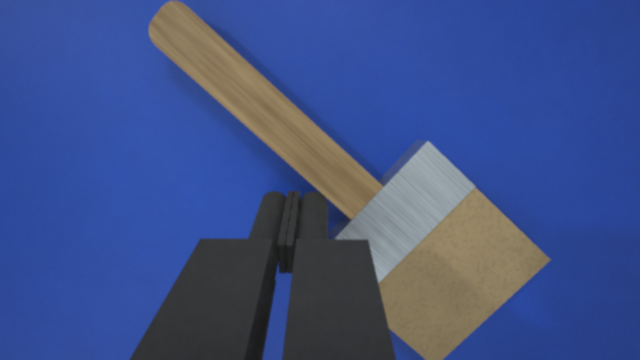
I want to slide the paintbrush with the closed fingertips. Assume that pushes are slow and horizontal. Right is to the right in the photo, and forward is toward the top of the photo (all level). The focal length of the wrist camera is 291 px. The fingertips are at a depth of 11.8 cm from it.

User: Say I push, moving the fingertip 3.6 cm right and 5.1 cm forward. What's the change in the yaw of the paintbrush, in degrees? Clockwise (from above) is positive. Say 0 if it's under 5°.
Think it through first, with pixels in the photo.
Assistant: The push goes from (294, 203) to (387, 71).
In the photo, it goes mostly up.
The center of mass is at (376, 210).
The push's line passes left of the center of mass.
Pushing up, left of the center of mass, turns it clockwise.
Answer: 42

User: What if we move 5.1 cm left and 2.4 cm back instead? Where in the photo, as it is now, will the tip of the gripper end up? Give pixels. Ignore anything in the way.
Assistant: (173, 259)

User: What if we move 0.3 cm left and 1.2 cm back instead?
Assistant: (287, 233)

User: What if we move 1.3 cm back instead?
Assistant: (294, 233)
